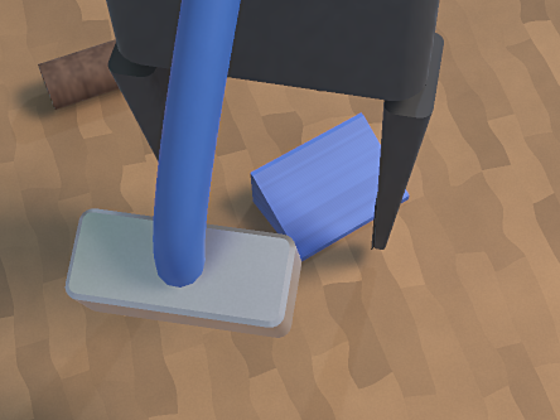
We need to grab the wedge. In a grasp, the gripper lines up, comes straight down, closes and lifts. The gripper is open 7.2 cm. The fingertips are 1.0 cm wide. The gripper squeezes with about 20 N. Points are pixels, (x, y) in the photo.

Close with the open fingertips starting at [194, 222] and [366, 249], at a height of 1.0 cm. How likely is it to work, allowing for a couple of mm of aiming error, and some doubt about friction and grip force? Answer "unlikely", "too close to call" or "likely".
unlikely
